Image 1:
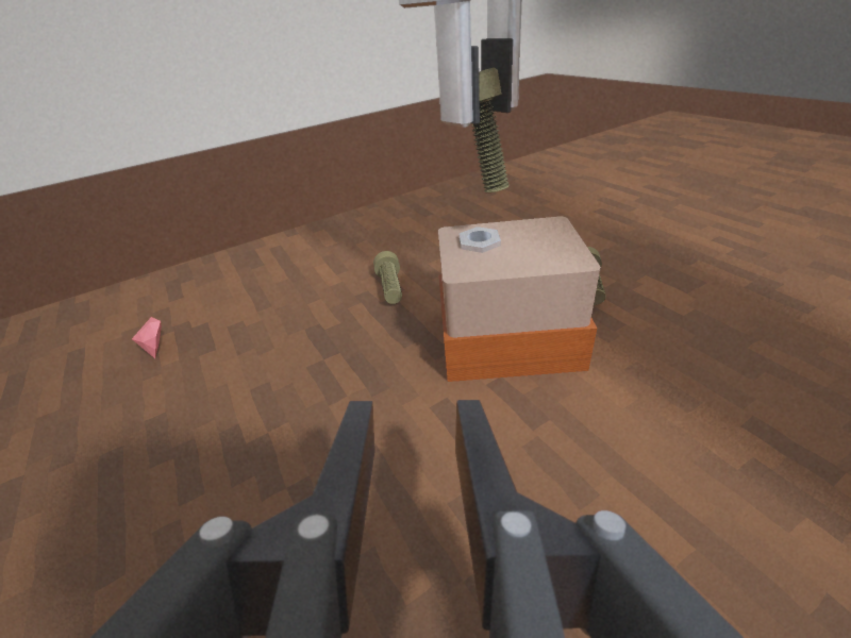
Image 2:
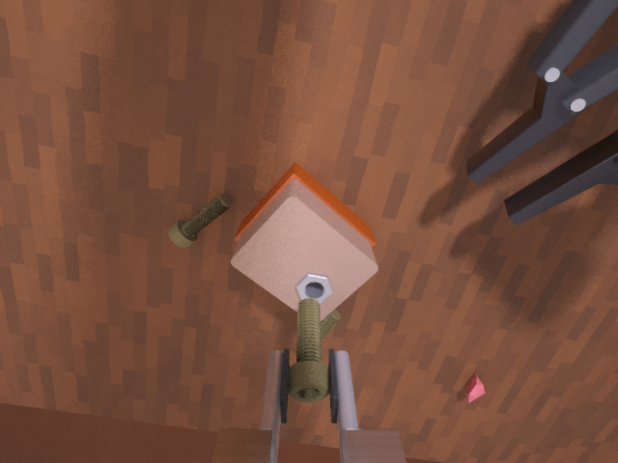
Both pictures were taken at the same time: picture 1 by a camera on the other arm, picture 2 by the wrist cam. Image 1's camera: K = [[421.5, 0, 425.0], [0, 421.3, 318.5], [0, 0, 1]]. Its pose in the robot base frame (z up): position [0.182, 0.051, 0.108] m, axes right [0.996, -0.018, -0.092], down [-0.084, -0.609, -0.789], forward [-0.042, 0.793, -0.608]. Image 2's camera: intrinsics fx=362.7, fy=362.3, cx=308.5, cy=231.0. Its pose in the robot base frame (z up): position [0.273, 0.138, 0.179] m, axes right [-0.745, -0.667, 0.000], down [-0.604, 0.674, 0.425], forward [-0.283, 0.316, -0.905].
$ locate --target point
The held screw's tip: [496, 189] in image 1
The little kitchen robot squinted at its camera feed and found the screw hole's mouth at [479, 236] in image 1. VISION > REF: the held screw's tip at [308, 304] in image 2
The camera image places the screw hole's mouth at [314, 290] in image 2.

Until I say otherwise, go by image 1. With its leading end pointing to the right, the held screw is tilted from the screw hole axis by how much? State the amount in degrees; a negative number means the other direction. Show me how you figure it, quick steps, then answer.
Leading end at [496, 189]
30 mm back along its center line: [480, 105]
If it were straight, that would be at [497, 104]
The difference has a component of 16.8 px to the left
At about 2.89 px/mm, that's 16.8 / 2.89 = 5.8 mm
Its tail end leans asin(5.8 / 30) = 11° that way, so its leading end points to the right
So: 11
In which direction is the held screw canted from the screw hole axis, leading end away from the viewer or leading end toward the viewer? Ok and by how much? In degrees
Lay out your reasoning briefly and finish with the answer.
If it were straight, the held screw would be seen about 69° from end-on
It's seen about 79° from end-on
Its tail end leans 79 - 69 = 10° away from the viewer, so its leading end points toward the viewer
So: Toward, 10 deg
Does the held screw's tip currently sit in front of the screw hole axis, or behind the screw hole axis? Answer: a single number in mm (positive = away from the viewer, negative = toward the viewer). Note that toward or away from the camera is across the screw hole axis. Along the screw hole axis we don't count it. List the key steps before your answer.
Image 1: leading end at [496, 189], screw hole at [479, 236]
Image 2: leading end at [308, 304], screw hole at [314, 290]
Let g be the gap along the axis, d the offset away from image 1's camera, and s the offset to the right in image 1
s ≈ 6.9 mm
In image 1 it looks 17.6 mm out along the axis: 0.89 g + 0.45 d - 0.01 s = 17.6
In image 2 it looks -2.6 mm across the axis (right is positive): -0.78 d - 0.63 s = -2.6
Solving: g = 21.0 mm, d = -2.2 mm
So: -2.2
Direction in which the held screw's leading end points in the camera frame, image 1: [0.26, 0.86, 0.43]
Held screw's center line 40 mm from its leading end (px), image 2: [309, 392]
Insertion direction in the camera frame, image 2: [0.00, -0.42, 0.91]
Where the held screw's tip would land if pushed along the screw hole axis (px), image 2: [308, 279]
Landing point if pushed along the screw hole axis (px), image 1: [496, 238]
